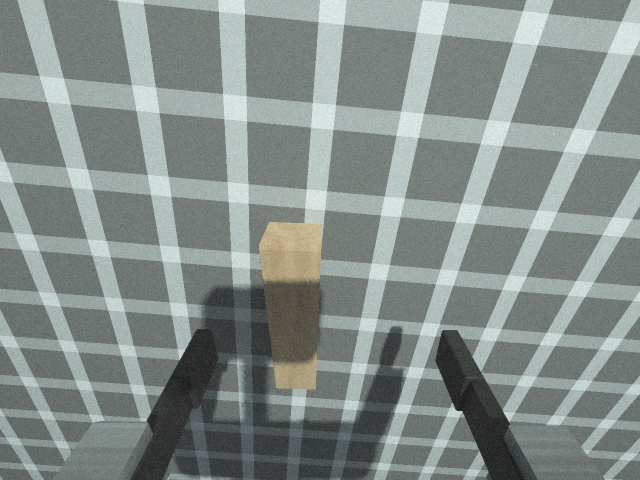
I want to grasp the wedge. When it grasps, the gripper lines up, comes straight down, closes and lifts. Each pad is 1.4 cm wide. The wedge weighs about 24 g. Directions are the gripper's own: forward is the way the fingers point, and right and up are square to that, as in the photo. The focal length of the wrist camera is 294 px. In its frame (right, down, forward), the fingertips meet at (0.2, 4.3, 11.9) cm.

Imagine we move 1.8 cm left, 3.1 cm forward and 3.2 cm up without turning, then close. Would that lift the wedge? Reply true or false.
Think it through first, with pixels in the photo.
Open fingertips: (186, 240) and (384, 240)
Their height above the table: 1.1 cm
Way in: clear.
The fingers overlap it by 1.3 cm from their tips.
Width at the pads: 2.4 cm
Once gripped, the pads press on it head-on.
Weight: about 24 g
Center of mass: (294, 304), 3.9 cm horizontally from the middle of where it's gripped
The pads can hold that.
Answer: true

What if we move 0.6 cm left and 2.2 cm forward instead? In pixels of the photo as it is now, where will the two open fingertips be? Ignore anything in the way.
(218, 309) and (408, 309)

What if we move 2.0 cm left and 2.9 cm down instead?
(181, 391) and (381, 392)

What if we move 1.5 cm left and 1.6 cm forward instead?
(194, 317) and (391, 317)

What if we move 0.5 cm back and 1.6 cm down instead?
(218, 381) and (435, 383)
